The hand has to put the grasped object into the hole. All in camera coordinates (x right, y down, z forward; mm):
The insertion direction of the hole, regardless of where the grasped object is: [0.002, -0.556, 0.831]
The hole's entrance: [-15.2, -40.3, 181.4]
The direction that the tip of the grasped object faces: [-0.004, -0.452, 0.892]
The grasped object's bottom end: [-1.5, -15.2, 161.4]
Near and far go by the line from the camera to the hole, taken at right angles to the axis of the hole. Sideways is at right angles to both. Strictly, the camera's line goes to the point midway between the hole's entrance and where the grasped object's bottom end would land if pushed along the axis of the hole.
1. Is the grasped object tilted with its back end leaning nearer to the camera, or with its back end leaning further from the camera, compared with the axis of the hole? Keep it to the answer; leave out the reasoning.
nearer
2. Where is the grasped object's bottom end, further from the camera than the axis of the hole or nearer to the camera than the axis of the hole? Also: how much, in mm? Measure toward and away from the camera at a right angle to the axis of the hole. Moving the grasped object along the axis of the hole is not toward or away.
further, 8.0 mm
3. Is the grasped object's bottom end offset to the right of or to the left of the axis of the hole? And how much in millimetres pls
right, 14.8 mm
